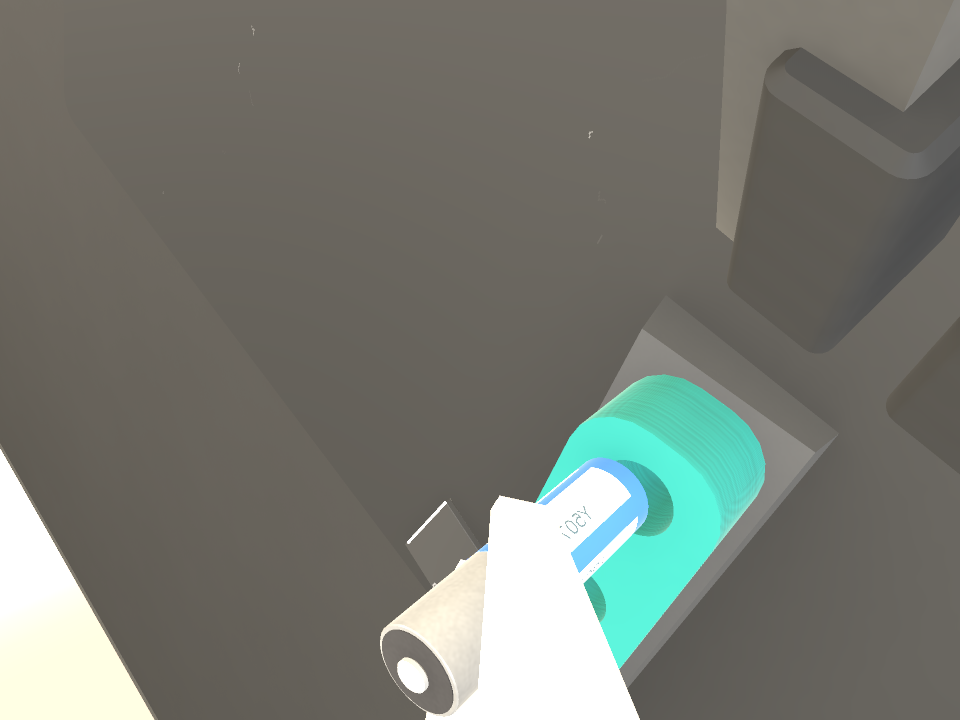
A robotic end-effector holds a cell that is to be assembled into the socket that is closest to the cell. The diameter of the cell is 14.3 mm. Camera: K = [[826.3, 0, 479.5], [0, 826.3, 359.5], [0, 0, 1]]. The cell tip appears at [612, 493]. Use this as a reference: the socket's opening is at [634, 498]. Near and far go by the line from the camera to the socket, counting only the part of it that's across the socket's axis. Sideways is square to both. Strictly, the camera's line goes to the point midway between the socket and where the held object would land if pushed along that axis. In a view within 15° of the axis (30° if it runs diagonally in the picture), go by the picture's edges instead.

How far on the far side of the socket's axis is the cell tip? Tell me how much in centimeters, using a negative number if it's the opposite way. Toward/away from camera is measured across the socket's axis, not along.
+0.03
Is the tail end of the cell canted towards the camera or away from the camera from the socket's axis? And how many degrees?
0.7° away
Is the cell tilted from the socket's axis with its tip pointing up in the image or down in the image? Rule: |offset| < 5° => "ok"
ok
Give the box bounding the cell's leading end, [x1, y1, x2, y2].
[578, 456, 649, 529]
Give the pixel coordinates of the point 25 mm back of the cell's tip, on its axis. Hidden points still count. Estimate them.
[527, 570]
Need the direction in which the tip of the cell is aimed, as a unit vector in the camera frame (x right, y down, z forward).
[0.63, -0.37, 0.68]
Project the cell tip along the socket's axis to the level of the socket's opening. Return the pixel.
[620, 486]
